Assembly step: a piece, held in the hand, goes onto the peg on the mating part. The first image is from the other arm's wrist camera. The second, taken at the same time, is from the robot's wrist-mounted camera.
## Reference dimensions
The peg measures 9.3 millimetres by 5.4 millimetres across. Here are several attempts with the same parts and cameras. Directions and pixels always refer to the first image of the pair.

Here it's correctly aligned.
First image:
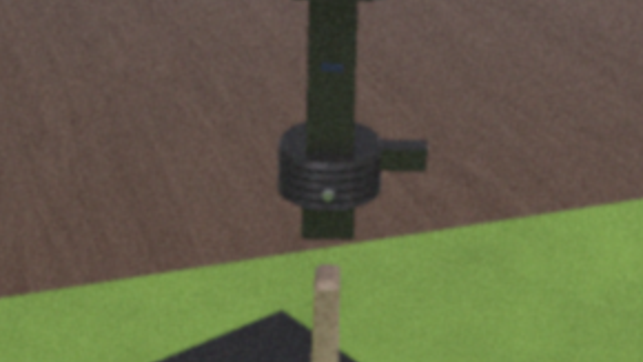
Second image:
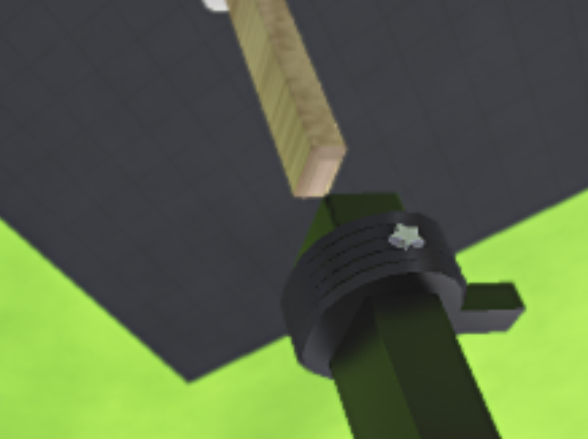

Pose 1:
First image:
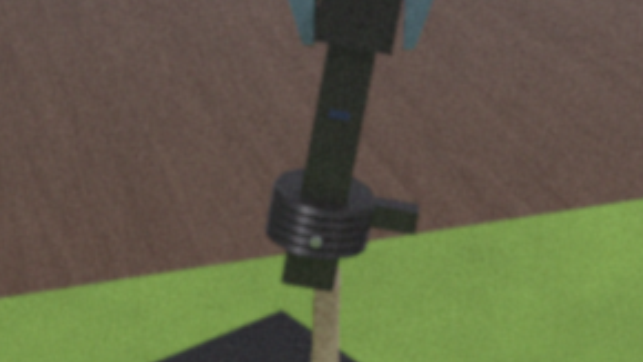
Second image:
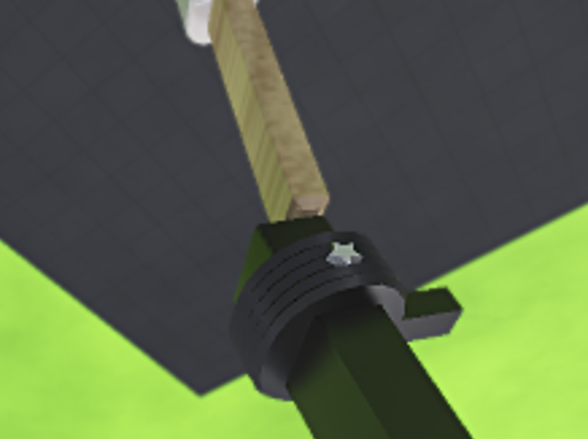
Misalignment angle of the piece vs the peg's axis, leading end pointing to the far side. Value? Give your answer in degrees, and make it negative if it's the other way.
-4
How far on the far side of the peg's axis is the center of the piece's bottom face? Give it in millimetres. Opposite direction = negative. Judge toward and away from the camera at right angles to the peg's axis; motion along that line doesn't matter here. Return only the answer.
-4
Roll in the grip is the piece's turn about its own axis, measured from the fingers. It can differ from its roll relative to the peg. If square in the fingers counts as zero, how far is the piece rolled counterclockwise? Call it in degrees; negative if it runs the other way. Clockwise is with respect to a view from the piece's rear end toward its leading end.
0

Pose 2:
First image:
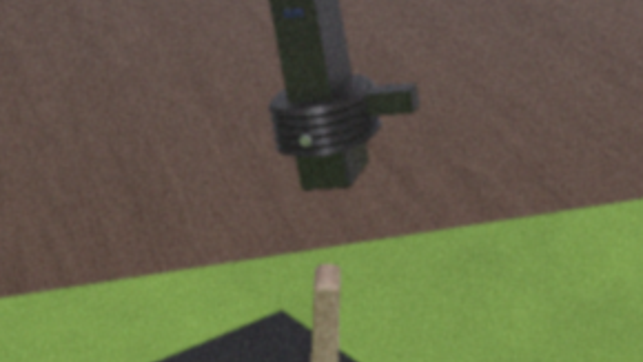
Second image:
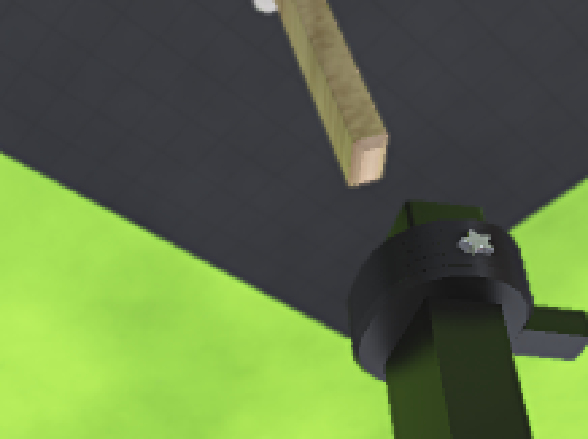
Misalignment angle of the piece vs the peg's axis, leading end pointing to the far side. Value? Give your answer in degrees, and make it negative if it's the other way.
-5
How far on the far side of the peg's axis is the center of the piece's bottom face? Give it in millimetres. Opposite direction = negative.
3

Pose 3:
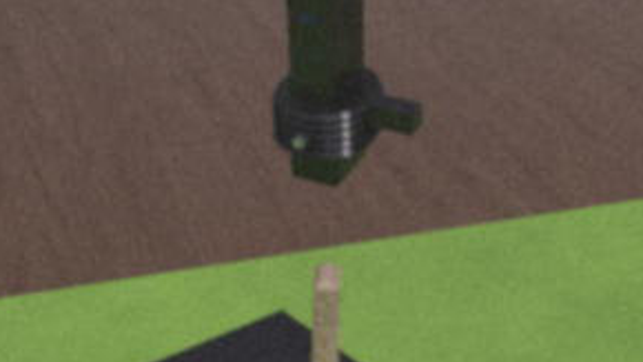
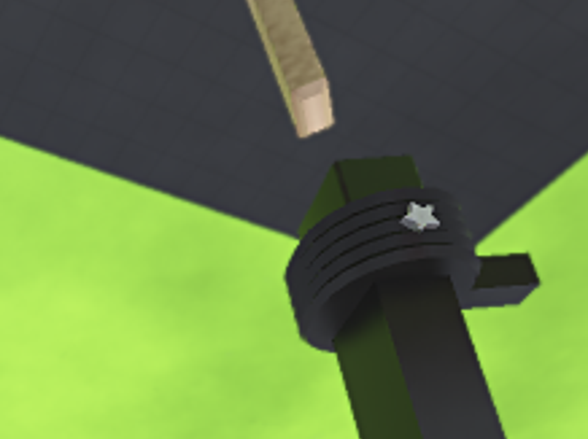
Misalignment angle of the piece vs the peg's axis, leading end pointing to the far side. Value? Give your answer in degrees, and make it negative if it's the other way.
8
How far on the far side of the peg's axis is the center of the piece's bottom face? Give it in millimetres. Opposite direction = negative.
5

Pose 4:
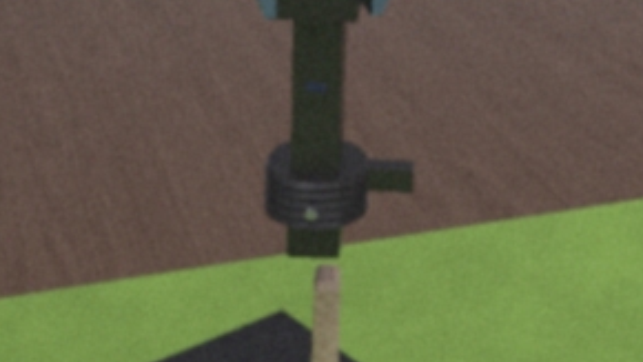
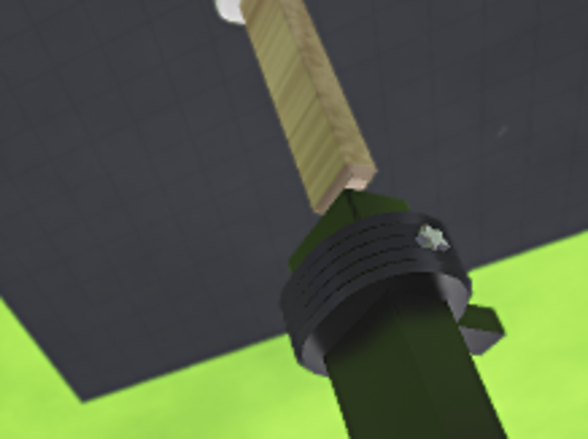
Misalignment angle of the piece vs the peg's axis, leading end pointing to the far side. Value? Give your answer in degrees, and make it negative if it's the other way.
0
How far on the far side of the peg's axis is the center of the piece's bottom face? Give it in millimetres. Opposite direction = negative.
0

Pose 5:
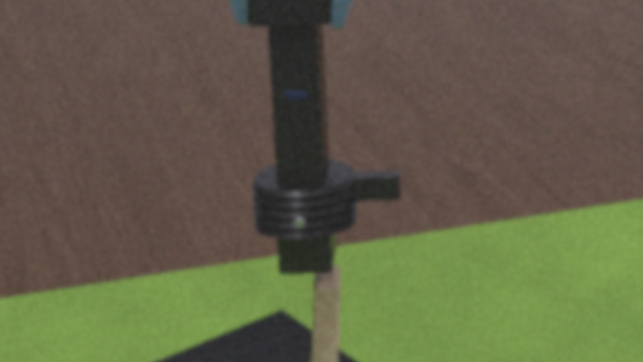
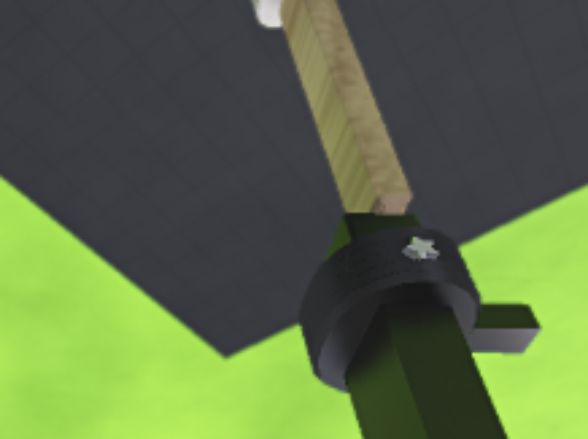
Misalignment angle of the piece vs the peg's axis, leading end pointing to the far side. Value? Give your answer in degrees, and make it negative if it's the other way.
-9
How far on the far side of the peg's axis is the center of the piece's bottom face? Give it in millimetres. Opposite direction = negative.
-2
